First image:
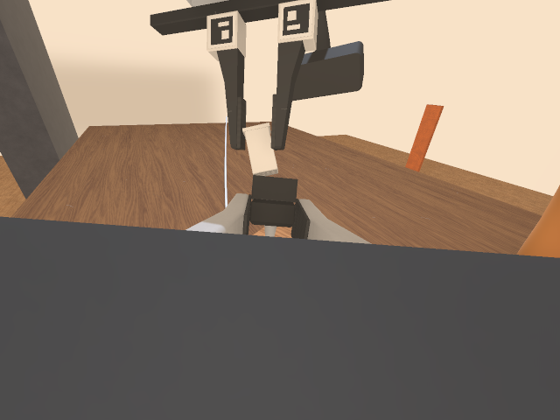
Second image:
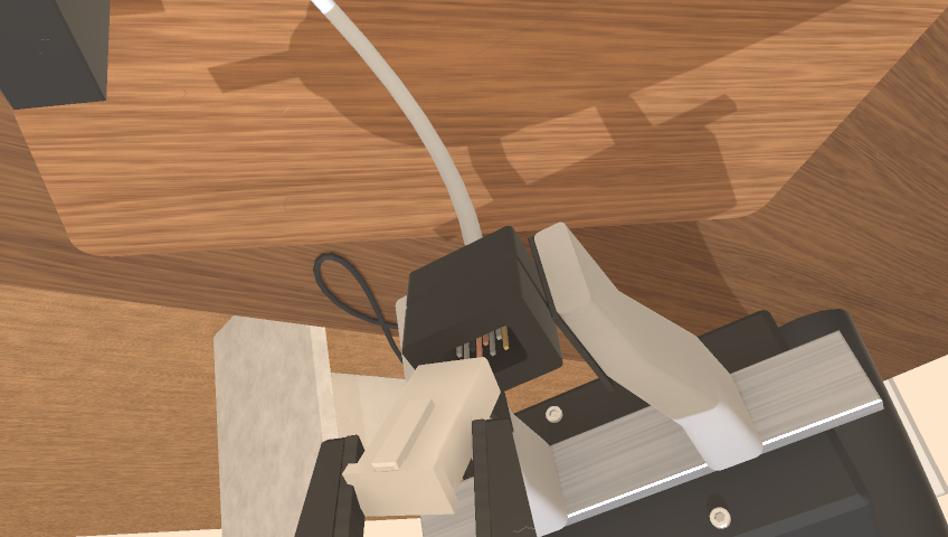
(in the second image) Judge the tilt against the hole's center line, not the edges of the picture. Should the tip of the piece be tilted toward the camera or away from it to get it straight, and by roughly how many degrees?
Toward the camera, 3°
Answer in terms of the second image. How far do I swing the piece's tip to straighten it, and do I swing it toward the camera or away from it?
3°, toward the camera
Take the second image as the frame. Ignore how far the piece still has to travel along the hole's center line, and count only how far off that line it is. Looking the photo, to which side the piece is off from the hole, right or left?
Left
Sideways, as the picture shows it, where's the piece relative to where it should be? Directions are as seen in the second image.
Too far left
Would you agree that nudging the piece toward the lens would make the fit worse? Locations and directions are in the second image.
No
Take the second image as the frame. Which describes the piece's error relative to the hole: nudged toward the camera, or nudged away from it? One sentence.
It's nudged away from the camera.
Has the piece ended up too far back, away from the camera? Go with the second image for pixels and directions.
Yes
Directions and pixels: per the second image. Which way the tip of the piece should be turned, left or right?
It should be turned to the left.
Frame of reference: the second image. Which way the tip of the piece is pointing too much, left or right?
It points too much to the right.
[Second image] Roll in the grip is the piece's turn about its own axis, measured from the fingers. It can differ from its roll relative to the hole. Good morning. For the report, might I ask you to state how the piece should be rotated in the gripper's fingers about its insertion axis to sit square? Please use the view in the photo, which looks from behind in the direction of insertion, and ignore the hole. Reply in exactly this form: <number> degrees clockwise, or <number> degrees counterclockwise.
12 degrees clockwise
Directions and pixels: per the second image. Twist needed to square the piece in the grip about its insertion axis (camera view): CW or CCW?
CW
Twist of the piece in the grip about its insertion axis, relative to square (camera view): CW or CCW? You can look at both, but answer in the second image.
CCW
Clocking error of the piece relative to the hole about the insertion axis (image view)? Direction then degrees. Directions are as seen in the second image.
CW 7 deg
